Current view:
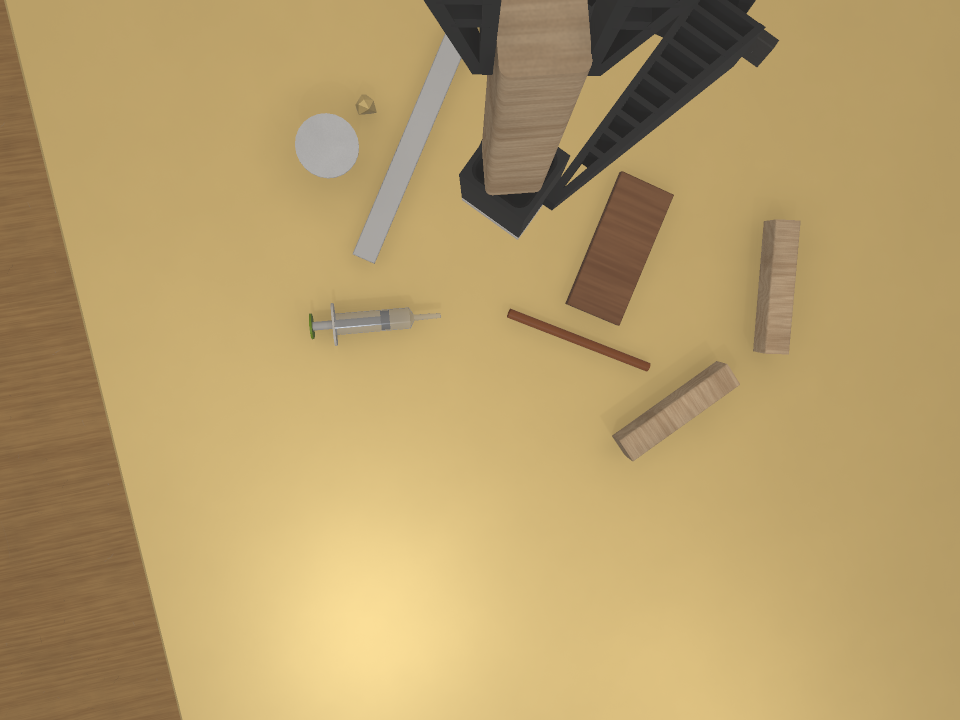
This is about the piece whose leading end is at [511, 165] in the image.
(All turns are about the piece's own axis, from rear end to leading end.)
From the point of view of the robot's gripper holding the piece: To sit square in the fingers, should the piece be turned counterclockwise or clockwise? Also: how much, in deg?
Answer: clockwise, 5°
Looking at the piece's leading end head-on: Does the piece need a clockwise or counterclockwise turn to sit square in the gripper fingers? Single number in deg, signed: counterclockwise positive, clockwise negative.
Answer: 5
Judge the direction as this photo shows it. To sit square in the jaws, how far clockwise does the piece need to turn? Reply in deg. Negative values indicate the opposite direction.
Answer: 5
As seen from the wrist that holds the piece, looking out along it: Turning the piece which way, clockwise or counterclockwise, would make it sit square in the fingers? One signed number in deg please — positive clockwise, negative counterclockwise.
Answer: 5
